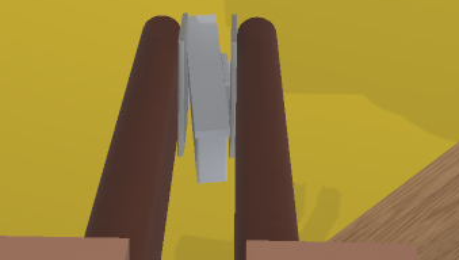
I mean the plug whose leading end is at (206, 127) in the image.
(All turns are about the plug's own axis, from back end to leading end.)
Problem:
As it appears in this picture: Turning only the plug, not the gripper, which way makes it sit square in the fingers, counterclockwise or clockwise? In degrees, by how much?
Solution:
7 deg clockwise

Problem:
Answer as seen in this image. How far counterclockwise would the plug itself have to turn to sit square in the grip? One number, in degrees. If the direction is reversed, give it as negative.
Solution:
-7
